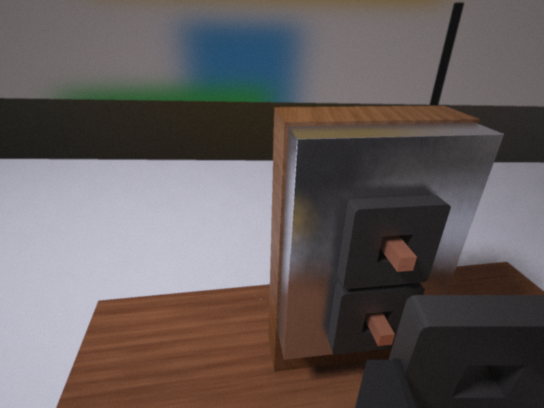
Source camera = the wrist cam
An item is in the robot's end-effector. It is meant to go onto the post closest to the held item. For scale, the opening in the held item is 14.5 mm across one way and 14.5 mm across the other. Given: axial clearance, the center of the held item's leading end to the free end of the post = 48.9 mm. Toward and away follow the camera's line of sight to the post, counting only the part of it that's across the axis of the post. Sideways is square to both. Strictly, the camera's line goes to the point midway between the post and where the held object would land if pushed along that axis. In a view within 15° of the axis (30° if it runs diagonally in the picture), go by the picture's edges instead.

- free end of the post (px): (406, 264)
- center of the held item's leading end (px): (468, 349)
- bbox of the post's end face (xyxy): [397, 256, 416, 271]
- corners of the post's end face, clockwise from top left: (400, 258), (416, 256), (413, 270), (397, 271)
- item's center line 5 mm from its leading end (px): (478, 366)
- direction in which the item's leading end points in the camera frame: [0.00, -0.53, 0.85]
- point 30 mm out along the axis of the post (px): (449, 318)
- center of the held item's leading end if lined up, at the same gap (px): (488, 368)
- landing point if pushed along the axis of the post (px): (389, 246)

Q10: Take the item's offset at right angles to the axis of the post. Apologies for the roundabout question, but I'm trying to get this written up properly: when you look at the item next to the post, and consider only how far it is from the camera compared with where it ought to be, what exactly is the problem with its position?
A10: It's too close to the camera

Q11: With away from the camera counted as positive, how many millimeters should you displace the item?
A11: 13.7 mm

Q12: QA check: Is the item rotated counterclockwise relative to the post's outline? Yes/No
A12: Yes

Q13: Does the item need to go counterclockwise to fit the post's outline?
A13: No

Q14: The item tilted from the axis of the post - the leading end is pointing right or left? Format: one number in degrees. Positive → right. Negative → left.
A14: 9

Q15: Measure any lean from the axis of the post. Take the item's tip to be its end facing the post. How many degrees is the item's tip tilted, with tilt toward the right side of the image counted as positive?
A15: 9°

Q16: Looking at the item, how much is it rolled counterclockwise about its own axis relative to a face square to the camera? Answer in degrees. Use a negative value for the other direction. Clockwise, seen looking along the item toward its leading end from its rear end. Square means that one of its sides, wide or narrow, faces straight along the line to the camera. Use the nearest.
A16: -33

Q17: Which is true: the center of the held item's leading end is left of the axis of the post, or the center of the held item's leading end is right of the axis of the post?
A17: left

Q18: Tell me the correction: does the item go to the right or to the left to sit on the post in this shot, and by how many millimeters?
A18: To the right, 1.1 millimeters
